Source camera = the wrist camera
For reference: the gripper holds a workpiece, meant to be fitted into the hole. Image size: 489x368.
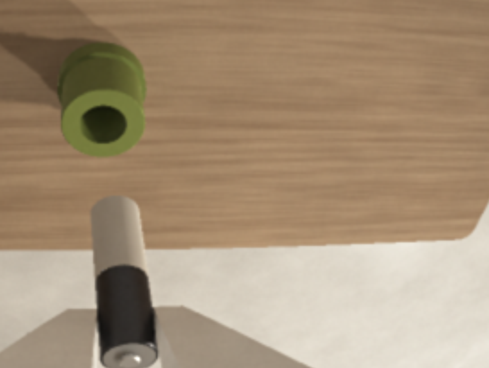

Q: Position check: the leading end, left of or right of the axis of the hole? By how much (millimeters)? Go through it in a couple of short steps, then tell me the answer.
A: Leading end at (114, 212), hole at (103, 124)
Gap along the axis ≈ 50.1 mm
Pushed straight in, it lands at (109, 112)
Its miss has a component of 7.3 px right
Scale that way ≈ 2.8 px/mm
Offset = 7.3 / 2.8 = 2.6 mm
Answer: right, 2.6 mm
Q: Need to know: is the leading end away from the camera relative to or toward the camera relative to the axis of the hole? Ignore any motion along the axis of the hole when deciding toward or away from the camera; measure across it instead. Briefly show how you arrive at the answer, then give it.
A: Leading end at (114, 212), hole at (103, 124)
Gap along the axis ≈ 50.1 mm
Pushed straight in, it lands at (109, 112)
Its miss has a component of 11.9 px toward the camera
Scale that way ≈ 2.27 px/mm
Offset = 11.9 / 2.27 = 5.2 mm
Answer: toward
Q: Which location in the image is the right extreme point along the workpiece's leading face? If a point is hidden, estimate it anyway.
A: (138, 210)
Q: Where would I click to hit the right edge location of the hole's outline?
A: (127, 124)
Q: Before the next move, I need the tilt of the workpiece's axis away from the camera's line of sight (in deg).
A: 45°
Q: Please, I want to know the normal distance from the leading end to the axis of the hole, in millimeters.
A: 5.8 mm
